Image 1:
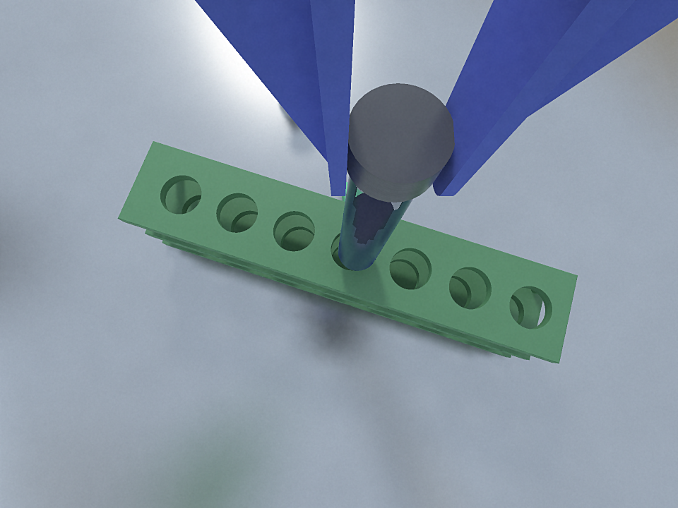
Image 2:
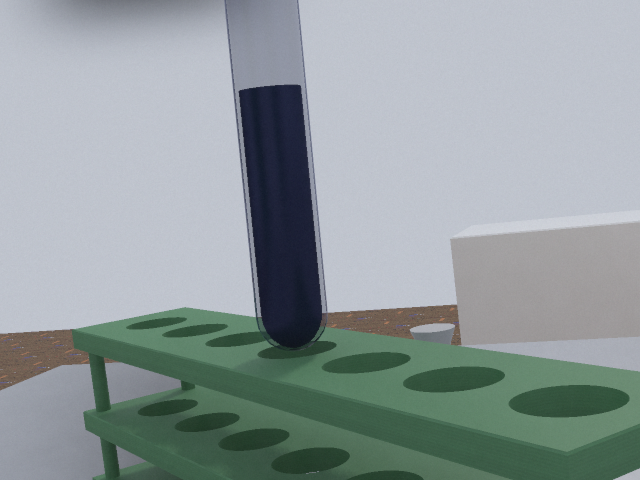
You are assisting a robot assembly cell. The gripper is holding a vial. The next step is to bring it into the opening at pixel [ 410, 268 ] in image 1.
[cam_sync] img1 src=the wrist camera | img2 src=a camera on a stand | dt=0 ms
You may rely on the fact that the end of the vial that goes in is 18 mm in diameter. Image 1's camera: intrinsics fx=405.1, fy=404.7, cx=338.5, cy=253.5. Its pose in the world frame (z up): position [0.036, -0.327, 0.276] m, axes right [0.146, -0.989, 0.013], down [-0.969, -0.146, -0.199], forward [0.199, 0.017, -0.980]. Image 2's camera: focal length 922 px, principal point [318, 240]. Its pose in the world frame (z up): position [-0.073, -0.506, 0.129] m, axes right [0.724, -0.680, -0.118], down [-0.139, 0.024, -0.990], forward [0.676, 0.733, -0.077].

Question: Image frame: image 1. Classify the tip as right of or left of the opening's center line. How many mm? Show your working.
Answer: Tip at [356, 255], opening at [410, 268]
Gap along the axis ≈ 0.7 mm
Pushed straight in, it lands at [356, 255]
Its miss has a component of 54.3 px left
Scale that way ≈ 2.08 px/mm
Offset = 54.3 / 2.08 = 26.1 mm
So: Left, 26.1 mm
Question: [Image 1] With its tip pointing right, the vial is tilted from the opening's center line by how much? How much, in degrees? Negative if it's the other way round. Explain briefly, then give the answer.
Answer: Tip at [356, 255]
50 mm back along its center line: [366, 226]
If it were straight, that would be at [363, 228]
The difference has a component of 3.0 px right
At about 2.78 px/mm, that's 3.0 / 2.78 = 1.1 mm
Its back end leans asin(1.1 / 50) = 1° that way, so its tip points left
So: -1
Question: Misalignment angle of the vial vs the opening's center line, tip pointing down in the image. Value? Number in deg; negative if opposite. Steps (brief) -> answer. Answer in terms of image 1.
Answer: Tip at [356, 255]
50 mm back along its center line: [366, 226]
If it were straight, that would be at [363, 228]
The difference has a component of 1.6 px up in the image
At about 2.68 px/mm, that's 1.6 / 2.68 = 0.6 mm
Its back end leans asin(0.6 / 50) = 1° that way, so its tip points down in the image
So: 1
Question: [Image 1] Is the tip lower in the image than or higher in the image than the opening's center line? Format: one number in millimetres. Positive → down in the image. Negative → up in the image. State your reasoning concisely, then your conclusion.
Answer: Tip at [356, 255], opening at [410, 268]
Gap along the axis ≈ 0.7 mm
Pushed straight in, it lands at [356, 255]
Its miss has a component of 12.8 px up in the image
Scale that way ≈ 2.04 px/mm
Offset = 12.8 / 2.04 = 6.3 mm
So: -6.3
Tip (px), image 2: [295, 349]
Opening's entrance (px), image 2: [366, 362]
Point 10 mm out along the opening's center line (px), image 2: [360, 319]
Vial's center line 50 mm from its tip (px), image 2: [275, 149]
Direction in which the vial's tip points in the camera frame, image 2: [0.09, 0.99, 0.08]
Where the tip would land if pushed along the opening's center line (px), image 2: [295, 352]
